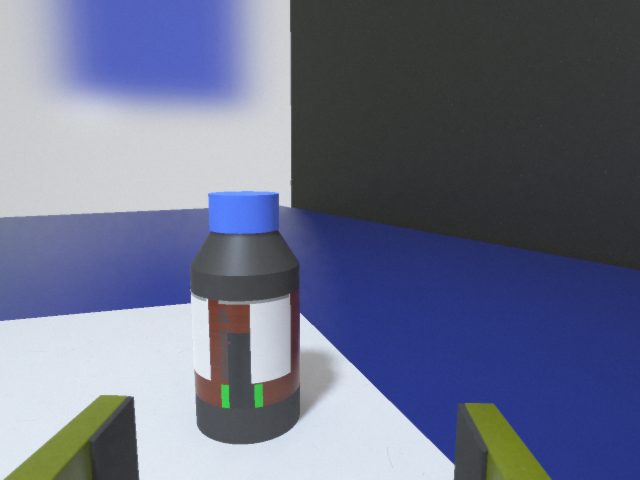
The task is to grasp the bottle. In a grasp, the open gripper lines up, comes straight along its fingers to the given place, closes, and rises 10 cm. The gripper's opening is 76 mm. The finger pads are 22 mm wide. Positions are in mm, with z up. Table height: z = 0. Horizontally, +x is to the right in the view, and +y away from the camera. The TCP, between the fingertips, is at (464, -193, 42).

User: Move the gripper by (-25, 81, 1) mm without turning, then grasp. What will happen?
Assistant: It's held firmly, and lifts cleanly.

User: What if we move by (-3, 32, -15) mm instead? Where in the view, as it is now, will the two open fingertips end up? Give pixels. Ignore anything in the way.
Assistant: (170, 423) and (414, 429)
